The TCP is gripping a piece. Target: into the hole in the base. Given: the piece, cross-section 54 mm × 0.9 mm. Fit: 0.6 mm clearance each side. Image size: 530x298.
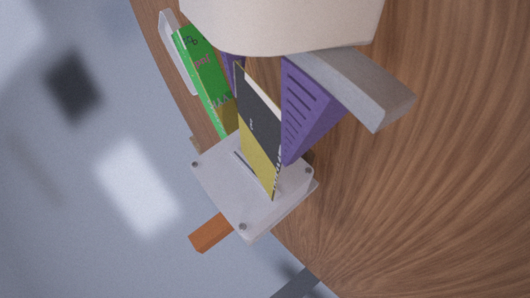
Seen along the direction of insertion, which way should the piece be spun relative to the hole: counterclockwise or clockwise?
It should be spun counterclockwise.
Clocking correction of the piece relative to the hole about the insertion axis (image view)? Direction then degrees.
CCW 12 deg
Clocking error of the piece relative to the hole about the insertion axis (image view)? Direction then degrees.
CW 12 deg
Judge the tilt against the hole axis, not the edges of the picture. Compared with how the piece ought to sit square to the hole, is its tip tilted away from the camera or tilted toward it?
Toward it
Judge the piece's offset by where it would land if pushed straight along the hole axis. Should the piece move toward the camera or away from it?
away
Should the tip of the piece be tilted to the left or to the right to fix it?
The tip should be tilted to the right.
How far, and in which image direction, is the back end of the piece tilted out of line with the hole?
6° to the right
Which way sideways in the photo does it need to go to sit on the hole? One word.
left
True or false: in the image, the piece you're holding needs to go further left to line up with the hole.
True
